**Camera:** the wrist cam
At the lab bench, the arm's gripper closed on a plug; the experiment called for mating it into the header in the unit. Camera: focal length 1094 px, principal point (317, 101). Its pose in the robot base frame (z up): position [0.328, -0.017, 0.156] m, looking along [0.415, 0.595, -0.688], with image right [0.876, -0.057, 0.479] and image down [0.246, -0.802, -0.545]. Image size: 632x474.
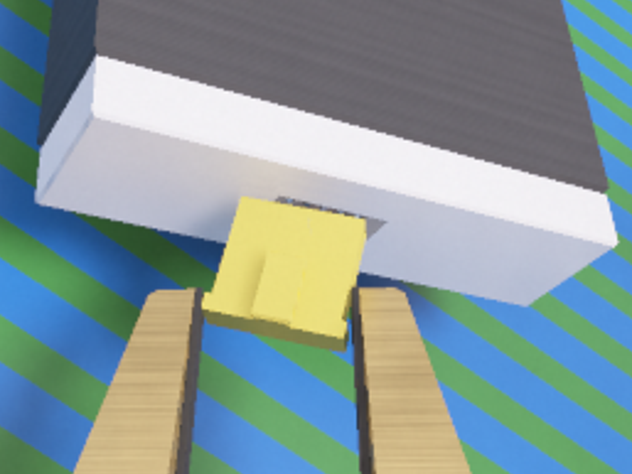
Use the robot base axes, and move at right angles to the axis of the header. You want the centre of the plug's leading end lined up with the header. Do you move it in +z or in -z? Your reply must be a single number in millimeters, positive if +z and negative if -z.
-3.5
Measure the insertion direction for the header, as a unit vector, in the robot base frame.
[0.00, 1.00, 0.00]
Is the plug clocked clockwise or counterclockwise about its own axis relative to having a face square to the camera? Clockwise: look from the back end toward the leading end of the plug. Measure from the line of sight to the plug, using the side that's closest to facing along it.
counterclockwise
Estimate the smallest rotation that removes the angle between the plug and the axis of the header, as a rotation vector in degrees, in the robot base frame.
[-14, 0, 12]
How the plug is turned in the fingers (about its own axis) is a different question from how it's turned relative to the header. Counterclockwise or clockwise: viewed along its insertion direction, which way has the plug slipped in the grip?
It has slipped counterclockwise in the grip.
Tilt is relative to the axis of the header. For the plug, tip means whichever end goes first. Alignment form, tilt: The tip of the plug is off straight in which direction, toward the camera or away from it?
The tip is off straight by 6° toward the camera.
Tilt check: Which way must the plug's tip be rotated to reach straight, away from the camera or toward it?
The tip must be rotated 6° away from the camera.
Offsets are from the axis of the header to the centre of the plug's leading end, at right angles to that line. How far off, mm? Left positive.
2.5 mm
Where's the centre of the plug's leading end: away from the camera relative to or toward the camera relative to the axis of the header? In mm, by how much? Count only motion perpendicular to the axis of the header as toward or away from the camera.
5.6 mm toward
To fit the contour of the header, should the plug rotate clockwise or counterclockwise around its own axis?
clockwise
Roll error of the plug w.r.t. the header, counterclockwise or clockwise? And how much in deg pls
32 degrees counterclockwise
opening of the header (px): (324, 218)
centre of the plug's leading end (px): (304, 215)
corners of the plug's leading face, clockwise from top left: (241, 194), (365, 218), (366, 235), (246, 212)
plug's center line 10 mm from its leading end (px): (284, 290)
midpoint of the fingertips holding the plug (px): (277, 299)
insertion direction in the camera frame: [-0.06, -0.80, 0.60]
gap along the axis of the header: 2.6 mm
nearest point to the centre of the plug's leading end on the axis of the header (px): (325, 236)
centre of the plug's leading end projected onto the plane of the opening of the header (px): (303, 197)
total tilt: 18 degrees
